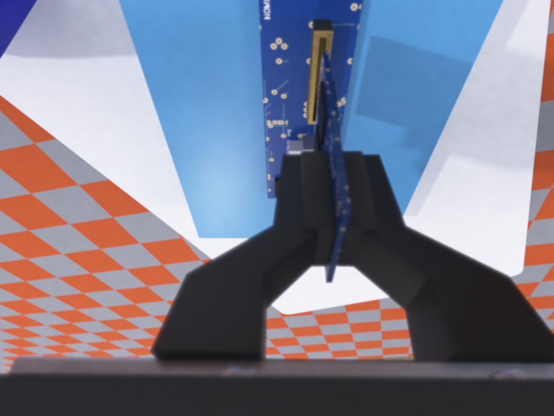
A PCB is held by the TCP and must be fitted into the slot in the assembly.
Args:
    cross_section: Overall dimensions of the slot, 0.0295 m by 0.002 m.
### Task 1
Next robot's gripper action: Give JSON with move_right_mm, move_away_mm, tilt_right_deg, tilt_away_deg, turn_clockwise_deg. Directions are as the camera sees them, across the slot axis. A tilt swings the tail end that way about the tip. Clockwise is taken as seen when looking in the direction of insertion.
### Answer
{"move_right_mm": -0.1, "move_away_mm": -0.1, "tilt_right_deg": 0, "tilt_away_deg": 0, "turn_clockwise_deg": 0}

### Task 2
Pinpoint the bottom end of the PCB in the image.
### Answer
[320, 97]

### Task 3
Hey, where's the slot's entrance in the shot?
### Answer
[318, 83]

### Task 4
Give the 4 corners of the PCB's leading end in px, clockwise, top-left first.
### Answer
[322, 51], [328, 51], [318, 134], [314, 134]

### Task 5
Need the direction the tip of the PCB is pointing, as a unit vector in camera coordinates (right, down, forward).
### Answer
[0.01, -0.80, 0.61]

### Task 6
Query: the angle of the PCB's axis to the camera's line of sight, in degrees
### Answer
36 degrees

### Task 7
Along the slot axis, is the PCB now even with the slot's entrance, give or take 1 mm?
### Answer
No

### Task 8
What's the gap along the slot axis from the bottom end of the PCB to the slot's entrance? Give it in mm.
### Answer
7.0 mm

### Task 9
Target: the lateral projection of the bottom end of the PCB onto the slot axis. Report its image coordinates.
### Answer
[320, 97]

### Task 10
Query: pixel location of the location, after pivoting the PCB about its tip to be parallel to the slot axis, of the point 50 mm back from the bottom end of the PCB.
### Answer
[334, 236]

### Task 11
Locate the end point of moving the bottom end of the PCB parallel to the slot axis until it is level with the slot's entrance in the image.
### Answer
[319, 83]

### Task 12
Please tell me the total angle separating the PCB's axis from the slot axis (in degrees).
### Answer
0 degrees

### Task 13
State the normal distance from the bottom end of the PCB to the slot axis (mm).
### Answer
0.1 mm
